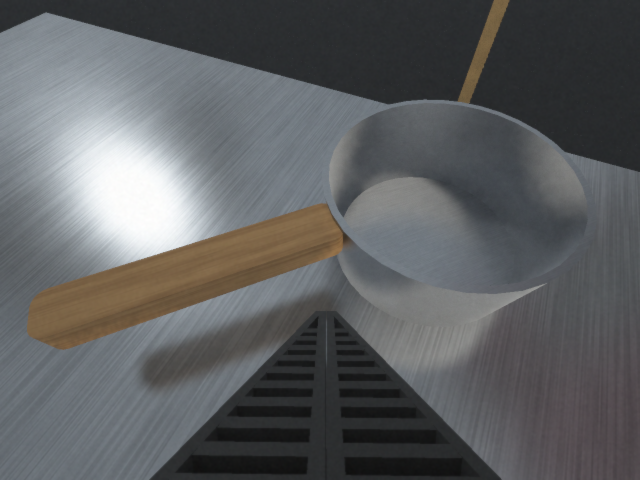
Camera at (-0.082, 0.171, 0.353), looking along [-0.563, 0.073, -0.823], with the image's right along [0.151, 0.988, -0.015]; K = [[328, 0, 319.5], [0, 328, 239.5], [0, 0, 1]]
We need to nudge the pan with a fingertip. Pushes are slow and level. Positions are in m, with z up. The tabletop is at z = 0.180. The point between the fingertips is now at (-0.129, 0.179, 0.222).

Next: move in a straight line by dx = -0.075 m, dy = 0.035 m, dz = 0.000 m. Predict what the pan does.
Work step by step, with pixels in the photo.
The push goes from (326, 326) to (367, 184).
In the photo, it goes mostly up.
The center of mass is at (418, 223). Projected to the push's height, it's at (427, 201).
The push's line passes left of the center of mass.
Pushing up, left of the center of mass, turns it clockwise.
Answer: It slides, and turns clockwise by about 30° (seen from above).
